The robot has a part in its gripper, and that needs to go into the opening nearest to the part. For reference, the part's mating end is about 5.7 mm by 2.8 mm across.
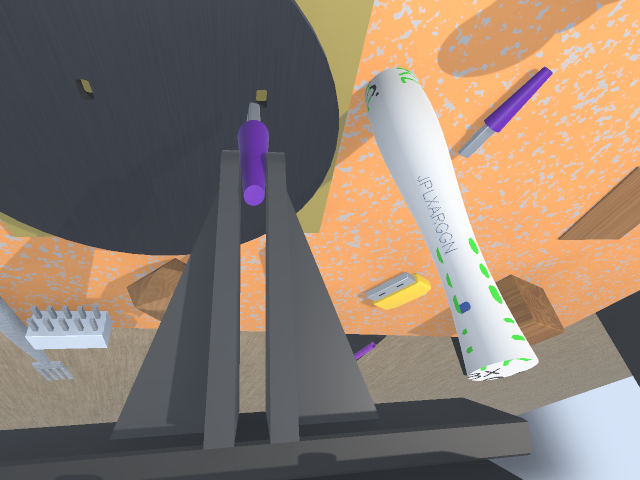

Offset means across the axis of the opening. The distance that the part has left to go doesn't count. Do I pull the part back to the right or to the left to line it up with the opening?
right
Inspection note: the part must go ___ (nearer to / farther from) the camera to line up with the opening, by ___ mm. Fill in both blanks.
Farther from, 3 mm
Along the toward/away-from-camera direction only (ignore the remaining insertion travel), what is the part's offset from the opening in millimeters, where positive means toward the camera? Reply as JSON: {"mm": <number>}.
{"mm": 3}
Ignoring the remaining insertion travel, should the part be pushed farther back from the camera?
Yes.
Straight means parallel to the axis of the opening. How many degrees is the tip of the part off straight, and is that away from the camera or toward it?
16.5°, away from the camera
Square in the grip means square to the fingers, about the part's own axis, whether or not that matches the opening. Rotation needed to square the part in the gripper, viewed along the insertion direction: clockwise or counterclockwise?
Counterclockwise
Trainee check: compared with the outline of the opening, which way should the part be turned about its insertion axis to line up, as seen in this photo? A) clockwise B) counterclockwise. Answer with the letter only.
B
